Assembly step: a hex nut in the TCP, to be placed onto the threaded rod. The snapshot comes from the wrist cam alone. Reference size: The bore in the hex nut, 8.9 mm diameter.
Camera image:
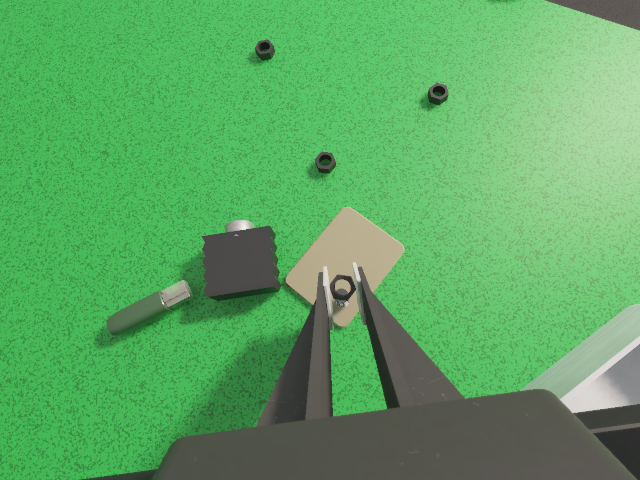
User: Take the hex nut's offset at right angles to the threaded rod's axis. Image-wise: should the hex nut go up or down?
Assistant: Down
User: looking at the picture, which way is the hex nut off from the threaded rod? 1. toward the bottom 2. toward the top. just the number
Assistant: 2
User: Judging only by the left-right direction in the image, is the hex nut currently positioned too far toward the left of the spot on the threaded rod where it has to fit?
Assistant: No
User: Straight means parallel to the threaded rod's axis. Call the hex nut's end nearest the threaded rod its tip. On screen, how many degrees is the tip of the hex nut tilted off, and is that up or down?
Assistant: 15°, up
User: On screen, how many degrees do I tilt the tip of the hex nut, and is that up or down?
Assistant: 15°, down
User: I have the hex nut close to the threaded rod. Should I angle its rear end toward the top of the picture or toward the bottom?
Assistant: Top
